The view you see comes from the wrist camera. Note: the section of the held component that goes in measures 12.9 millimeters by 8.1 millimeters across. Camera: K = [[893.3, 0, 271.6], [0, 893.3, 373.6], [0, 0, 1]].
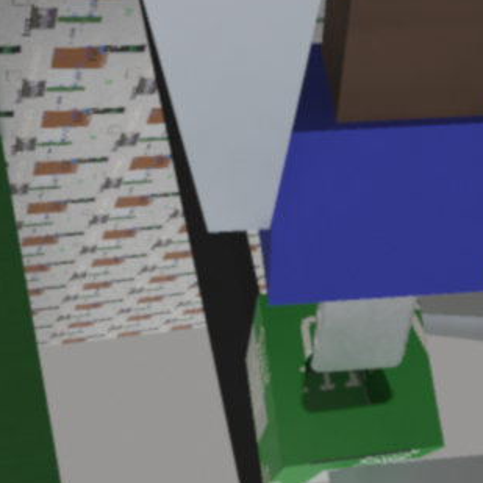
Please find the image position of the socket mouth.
(344, 377)
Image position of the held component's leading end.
(352, 347)
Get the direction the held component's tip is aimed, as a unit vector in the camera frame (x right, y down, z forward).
[-0.03, 0.54, 0.84]
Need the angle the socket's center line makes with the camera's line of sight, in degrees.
14°
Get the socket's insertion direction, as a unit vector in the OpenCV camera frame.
[-0.07, 0.19, 0.98]
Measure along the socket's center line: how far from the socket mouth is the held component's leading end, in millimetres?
Hard to tell from nearly end-on: probably 2 to 16 mm. A look from the side would help.
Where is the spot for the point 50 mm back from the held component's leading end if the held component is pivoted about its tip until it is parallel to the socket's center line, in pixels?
(439, 223)
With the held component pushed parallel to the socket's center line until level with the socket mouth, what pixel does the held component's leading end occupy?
(341, 363)
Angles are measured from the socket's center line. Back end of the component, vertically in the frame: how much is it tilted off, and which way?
22°, up
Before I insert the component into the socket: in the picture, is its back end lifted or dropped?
Lifted
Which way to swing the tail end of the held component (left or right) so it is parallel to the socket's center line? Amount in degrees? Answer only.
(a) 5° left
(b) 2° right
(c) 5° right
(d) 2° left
b
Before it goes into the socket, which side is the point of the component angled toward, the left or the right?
It's angled toward the right.
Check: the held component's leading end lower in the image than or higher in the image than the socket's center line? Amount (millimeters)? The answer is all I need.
higher, 2.2 mm
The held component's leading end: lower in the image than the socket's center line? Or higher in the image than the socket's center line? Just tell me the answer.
higher
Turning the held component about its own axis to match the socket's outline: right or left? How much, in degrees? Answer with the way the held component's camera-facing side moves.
right, 3°
